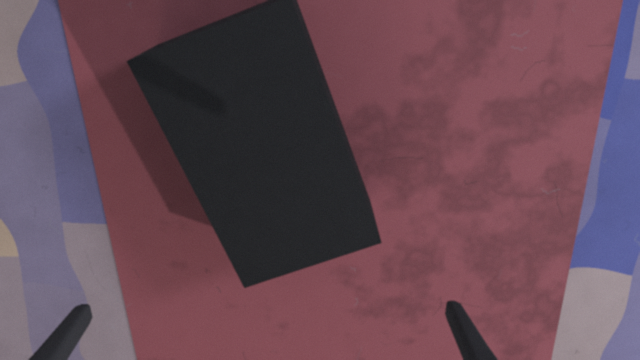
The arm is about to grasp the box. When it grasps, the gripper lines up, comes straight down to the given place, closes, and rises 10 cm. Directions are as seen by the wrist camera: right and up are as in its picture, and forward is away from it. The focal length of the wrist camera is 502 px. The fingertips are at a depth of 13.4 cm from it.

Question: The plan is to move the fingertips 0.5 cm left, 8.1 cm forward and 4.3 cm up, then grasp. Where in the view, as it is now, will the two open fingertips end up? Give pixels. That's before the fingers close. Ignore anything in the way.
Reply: [165, 160] and [386, 159]

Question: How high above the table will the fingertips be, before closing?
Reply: 1.8 cm

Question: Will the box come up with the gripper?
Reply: Yes

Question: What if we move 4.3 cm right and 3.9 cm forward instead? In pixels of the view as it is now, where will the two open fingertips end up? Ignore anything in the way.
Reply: [270, 281] and [542, 279]
